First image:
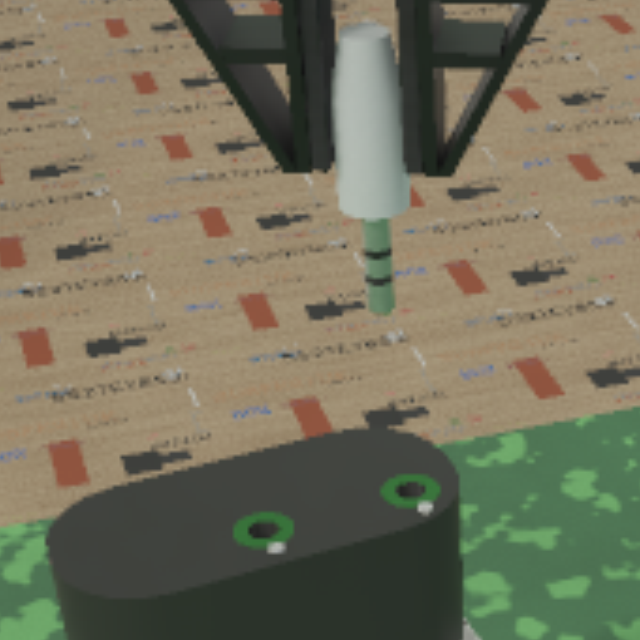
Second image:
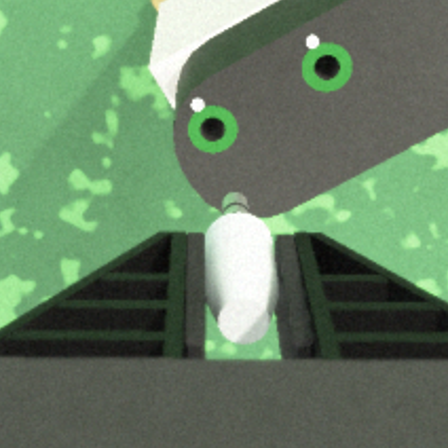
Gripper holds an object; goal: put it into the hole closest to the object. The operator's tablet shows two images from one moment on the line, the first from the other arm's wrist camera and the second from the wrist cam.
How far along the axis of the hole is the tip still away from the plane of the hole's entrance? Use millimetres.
25 mm
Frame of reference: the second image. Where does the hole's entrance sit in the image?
(212, 129)
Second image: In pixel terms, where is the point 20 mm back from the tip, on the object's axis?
(239, 264)
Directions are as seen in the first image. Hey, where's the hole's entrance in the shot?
(410, 490)
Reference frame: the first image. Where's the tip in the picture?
(381, 309)
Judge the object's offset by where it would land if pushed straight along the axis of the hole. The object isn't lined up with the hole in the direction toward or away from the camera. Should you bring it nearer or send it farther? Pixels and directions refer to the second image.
Nearer
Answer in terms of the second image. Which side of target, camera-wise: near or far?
Far.
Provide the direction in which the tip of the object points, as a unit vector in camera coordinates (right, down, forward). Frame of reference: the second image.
[0.01, -0.30, 0.95]
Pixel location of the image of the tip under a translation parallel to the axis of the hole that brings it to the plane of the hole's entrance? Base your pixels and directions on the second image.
(230, 143)
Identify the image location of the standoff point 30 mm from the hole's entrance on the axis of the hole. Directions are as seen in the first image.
(399, 285)
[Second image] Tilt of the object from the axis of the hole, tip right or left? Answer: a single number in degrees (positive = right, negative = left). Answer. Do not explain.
0.0
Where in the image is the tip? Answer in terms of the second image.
(234, 202)
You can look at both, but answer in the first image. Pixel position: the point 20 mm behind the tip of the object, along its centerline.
(371, 155)
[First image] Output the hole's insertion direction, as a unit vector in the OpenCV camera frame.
[0.00, 0.77, 0.64]
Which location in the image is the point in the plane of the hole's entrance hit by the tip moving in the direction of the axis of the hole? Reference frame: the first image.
(391, 480)
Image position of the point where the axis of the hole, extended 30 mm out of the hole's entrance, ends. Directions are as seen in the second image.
(215, 199)
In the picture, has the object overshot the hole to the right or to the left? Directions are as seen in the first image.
It has overshot to the left.
